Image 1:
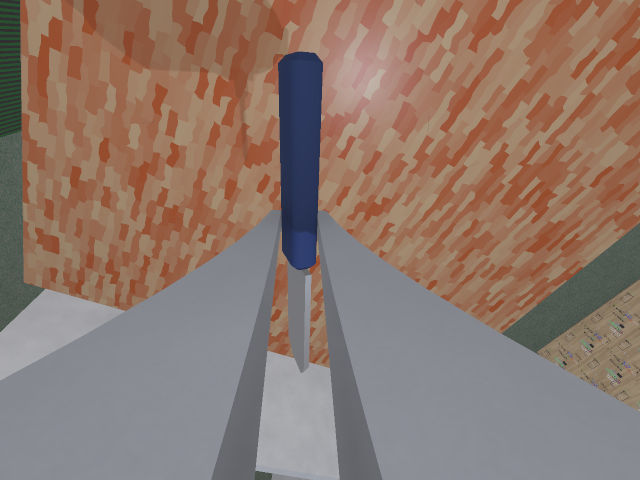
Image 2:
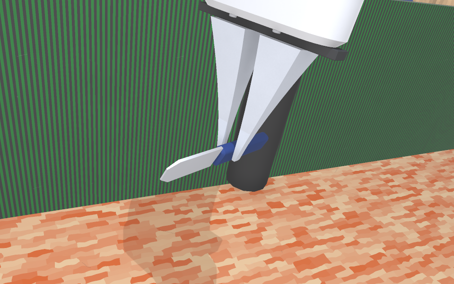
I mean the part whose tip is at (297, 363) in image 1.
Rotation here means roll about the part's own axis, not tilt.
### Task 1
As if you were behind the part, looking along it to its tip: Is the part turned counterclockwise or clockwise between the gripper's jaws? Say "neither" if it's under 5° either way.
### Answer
counterclockwise
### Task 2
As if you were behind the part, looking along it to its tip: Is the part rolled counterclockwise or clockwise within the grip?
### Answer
counterclockwise
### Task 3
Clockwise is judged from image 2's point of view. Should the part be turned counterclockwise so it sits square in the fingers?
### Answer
yes
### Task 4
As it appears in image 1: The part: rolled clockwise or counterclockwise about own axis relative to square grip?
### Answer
counterclockwise
